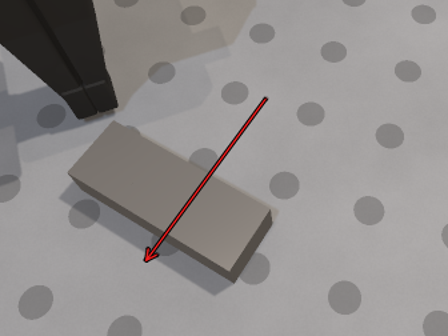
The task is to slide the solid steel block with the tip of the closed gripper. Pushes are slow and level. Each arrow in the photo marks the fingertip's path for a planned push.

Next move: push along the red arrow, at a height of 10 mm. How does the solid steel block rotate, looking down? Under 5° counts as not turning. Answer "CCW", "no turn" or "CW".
CW
